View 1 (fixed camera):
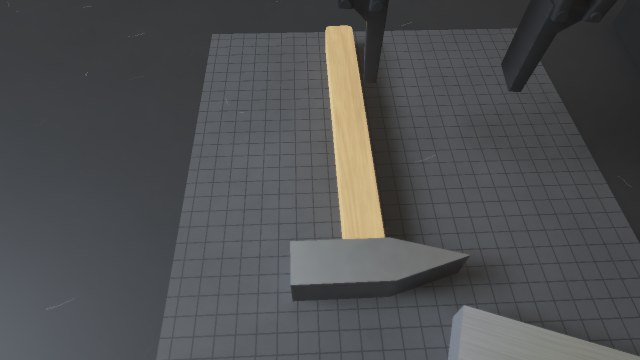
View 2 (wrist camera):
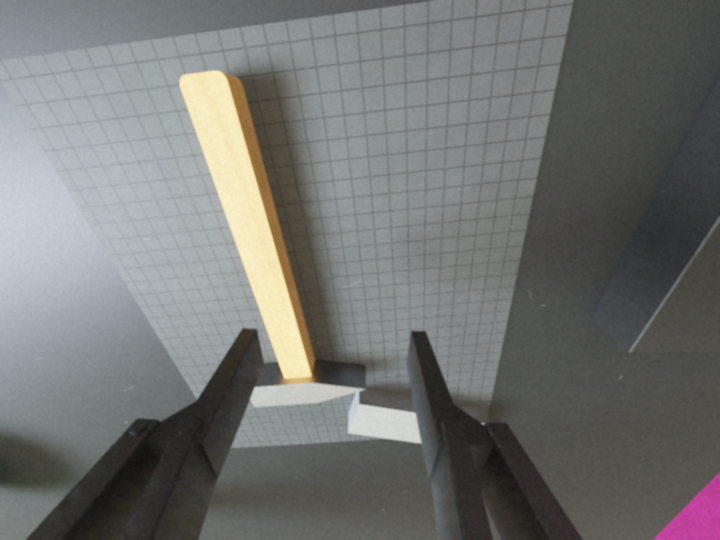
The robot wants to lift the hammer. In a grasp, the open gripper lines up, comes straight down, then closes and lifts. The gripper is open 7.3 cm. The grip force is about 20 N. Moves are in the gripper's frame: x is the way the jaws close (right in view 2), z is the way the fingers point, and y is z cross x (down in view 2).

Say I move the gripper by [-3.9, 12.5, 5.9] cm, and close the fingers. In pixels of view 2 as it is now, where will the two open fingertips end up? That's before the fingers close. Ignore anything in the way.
[259, 400] and [340, 401]

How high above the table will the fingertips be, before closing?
1.1 cm

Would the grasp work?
No

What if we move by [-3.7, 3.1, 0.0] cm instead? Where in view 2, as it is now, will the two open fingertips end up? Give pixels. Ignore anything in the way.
[201, 387] and [335, 389]

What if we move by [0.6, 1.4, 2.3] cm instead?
[287, 336] and [410, 337]
